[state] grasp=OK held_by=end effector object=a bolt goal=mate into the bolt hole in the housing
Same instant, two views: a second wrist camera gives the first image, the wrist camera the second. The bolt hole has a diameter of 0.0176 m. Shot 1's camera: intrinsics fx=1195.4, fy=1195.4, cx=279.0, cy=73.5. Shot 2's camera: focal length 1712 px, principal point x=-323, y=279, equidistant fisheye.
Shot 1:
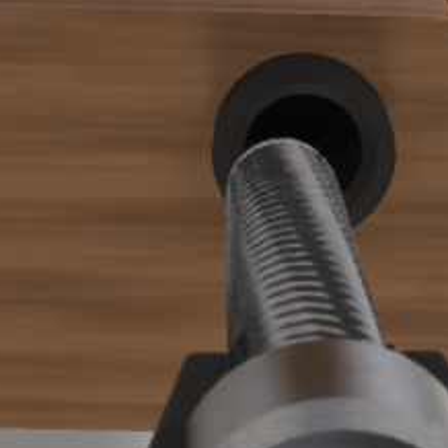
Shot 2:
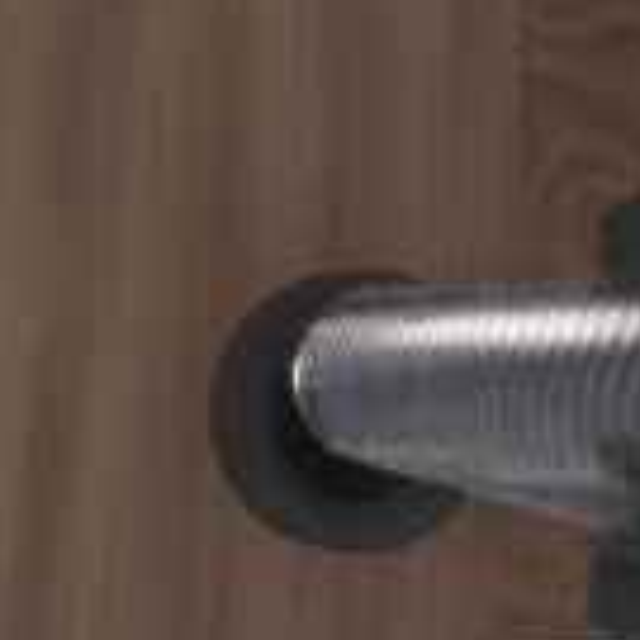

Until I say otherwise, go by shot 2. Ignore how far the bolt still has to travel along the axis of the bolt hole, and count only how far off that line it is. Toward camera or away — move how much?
2.9 mm away from the camera.
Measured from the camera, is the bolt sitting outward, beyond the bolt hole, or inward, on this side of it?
Inward
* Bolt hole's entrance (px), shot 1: x=303, y=155
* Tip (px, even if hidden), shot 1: x=281, y=189
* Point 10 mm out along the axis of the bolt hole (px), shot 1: x=306, y=176
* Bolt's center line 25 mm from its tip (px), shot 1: x=291, y=256
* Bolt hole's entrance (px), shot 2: x=368, y=412
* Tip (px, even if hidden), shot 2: x=371, y=375
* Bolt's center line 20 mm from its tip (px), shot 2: x=462, y=386
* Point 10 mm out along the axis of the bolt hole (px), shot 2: x=409, y=415
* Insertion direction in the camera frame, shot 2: [0.02, 0.05, 1.00]
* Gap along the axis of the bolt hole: 7.4 mm
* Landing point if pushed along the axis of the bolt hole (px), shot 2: x=343, y=375
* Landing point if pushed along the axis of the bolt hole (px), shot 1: x=280, y=173
